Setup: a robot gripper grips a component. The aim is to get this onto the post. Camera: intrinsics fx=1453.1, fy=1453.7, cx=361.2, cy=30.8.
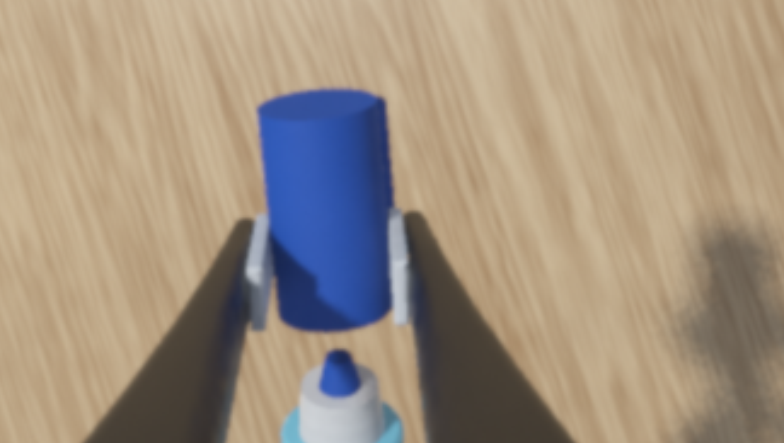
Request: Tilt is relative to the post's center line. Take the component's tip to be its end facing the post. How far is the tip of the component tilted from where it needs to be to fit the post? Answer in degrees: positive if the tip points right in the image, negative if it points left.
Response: +2.4°
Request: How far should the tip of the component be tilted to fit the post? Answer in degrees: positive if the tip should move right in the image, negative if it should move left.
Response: -2.4°
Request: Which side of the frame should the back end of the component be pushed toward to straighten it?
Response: Right
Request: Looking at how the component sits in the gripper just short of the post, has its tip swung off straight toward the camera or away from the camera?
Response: Its tip has swung 11.3° toward the camera.
